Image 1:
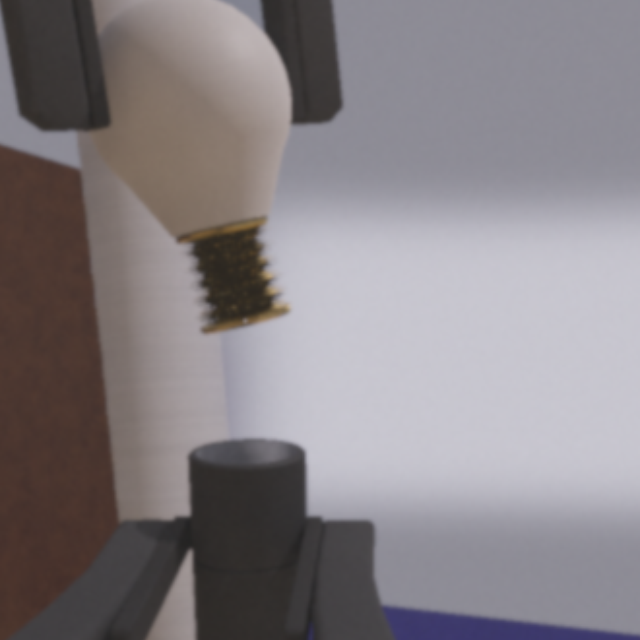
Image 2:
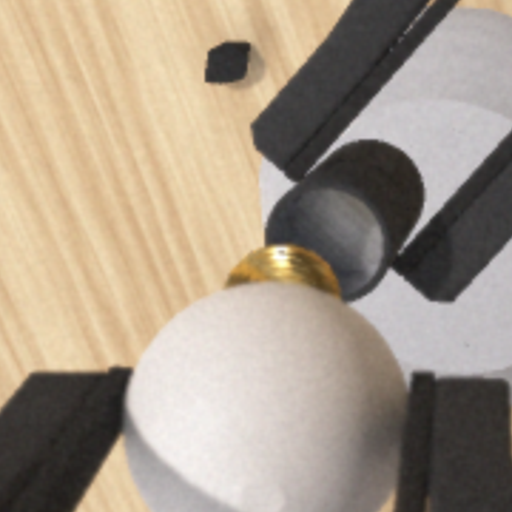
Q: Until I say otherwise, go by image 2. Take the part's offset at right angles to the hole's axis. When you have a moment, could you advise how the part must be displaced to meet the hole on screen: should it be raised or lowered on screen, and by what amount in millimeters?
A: Raised, 2.0 mm
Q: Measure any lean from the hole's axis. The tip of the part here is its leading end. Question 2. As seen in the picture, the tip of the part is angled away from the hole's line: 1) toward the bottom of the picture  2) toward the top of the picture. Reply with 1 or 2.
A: 2
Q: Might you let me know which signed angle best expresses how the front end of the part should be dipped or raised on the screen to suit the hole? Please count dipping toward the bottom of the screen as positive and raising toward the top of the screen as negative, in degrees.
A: +9.1°
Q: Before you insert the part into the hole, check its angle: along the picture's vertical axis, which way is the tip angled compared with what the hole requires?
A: Up
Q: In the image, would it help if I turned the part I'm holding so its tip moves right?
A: Yes
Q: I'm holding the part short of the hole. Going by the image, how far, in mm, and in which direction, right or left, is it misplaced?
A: 1.9 mm, left
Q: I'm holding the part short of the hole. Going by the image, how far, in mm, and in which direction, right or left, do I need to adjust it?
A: 1.9 mm, right
